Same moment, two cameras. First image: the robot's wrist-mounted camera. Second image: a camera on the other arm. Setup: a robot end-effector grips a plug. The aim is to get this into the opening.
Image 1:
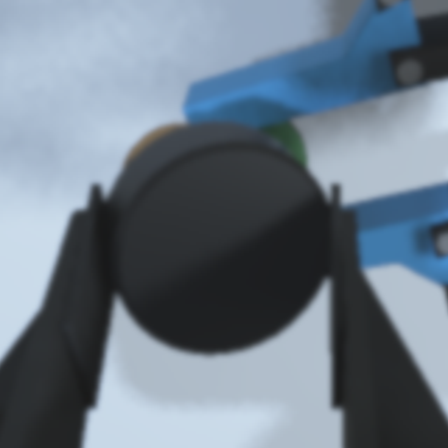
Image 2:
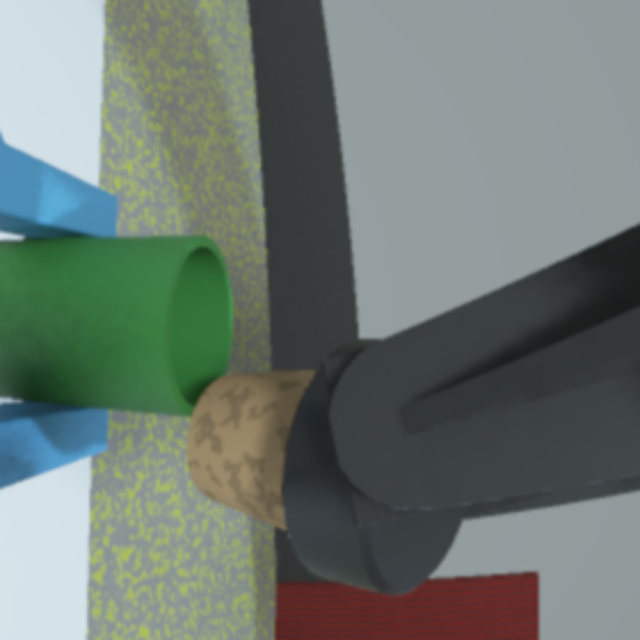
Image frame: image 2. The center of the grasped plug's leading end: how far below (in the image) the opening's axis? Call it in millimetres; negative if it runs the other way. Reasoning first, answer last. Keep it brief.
Leading end at (231, 438), opening at (202, 326)
Gap along the axis ≈ 3.6 mm
Pushed straight in, it lands at (209, 435)
Its miss has a component of 108.5 px down in the image
Scale that way ≈ 6.69 px/mm
Offset = 108.5 / 6.69 = 16.2 mm
Answer: 16.2

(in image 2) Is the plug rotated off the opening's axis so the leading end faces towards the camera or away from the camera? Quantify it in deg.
away, 21 deg

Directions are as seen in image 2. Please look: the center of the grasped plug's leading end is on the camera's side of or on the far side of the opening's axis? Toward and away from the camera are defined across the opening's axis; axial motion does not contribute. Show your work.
Image 2: leading end at (231, 438), opening at (202, 326)
Image 1: leading end at (177, 178), opening at (234, 243)
Let g be the gap along the axis, d the offset away from image 2's camera, and s the offset downward in image 2
s ≈ 16.2 mm
In image 2 it looks 5.1 mm out along the axis: 0.93 g + 0.37 d - 0.03 s = 5.1
In image 1 it looks -10.9 mm across the axis (right is positive): -0.94 d - 0.33 s = -10.9
Solving: g = 3.7 mm, d = 5.9 mm
Answer: far side
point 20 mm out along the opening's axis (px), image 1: (225, 305)
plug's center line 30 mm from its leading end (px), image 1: (223, 246)
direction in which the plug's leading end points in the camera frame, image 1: [-0.34, -0.35, 0.88]
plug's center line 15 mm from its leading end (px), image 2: (312, 452)
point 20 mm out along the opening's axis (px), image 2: (336, 331)
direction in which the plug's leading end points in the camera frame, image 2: [-0.66, -0.02, 0.75]
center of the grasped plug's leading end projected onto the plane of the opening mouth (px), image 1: (180, 169)

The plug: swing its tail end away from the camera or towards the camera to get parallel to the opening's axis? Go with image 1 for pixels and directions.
away

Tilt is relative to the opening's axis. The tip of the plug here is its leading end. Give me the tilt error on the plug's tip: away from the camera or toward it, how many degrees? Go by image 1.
Away from the camera, 11°

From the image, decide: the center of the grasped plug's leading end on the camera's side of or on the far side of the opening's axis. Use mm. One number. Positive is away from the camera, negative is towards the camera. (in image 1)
-12.6

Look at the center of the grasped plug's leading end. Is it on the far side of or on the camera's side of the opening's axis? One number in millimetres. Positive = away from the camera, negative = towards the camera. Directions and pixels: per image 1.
-12.6
